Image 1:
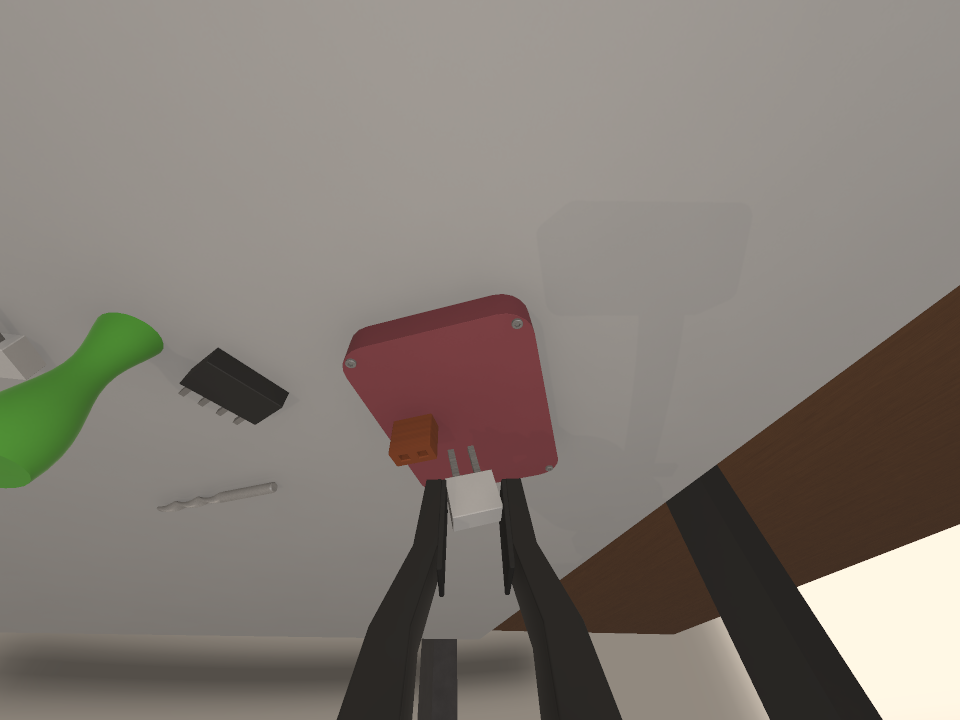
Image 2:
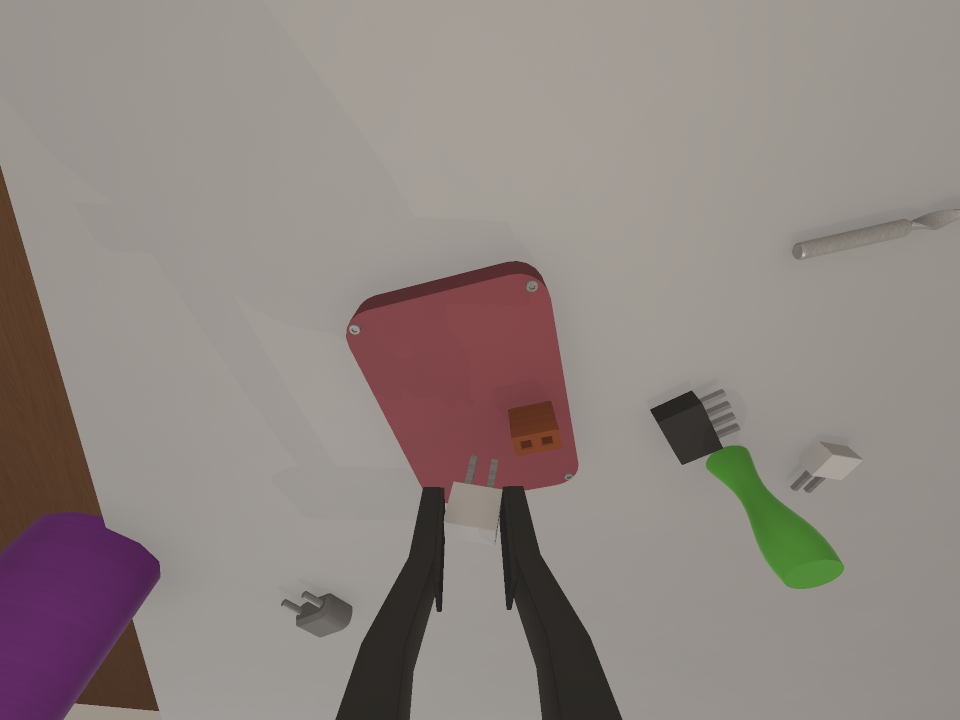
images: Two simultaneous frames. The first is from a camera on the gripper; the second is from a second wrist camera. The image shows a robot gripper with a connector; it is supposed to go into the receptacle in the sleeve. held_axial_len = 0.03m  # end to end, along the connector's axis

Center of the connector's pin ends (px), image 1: (460, 449)
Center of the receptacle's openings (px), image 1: (413, 456)
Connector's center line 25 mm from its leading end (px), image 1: (474, 506)
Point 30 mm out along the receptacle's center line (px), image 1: (405, 530)
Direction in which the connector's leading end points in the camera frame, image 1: [-0.24, -0.58, 0.78]
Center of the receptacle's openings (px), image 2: (537, 443)
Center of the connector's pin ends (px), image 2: (484, 459)
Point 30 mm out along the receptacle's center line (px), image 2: (550, 513)
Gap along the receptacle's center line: 2.2 mm
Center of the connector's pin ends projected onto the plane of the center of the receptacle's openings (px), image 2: (484, 455)
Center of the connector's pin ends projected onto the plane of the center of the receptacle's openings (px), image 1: (460, 445)
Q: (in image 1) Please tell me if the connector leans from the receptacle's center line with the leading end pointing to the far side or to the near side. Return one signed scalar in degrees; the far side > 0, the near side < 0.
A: +5
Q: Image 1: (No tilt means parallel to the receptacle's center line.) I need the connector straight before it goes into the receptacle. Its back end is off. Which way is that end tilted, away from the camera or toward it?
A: Toward the camera.
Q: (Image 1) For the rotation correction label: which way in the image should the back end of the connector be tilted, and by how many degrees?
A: Left, 10°
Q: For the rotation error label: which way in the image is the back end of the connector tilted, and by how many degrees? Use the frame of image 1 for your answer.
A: Right, 10°
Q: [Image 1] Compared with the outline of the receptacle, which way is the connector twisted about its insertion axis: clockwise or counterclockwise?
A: It's twisted clockwise.
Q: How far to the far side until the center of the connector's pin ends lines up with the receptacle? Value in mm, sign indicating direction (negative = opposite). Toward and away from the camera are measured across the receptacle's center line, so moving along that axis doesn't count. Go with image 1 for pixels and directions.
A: +8.2
